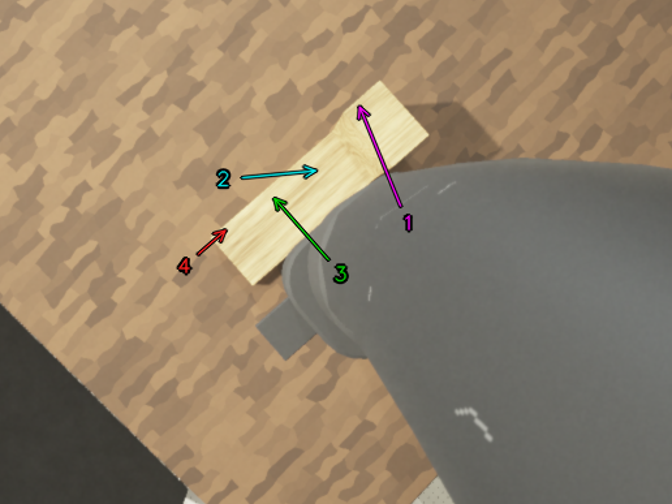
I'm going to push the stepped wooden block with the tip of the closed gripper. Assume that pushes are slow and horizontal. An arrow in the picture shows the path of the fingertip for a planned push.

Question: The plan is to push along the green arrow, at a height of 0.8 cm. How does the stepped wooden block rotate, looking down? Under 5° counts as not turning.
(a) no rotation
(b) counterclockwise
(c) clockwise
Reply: c
